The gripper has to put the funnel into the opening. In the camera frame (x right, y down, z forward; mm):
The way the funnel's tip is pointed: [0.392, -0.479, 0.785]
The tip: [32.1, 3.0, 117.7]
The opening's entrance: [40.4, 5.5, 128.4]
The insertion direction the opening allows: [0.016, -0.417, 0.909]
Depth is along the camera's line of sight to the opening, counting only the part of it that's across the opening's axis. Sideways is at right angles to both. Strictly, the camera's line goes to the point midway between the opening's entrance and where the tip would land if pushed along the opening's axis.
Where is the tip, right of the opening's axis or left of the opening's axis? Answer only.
left
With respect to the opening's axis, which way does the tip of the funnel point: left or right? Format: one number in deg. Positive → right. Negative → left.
22
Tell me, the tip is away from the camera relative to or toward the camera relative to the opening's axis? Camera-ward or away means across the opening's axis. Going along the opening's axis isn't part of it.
toward
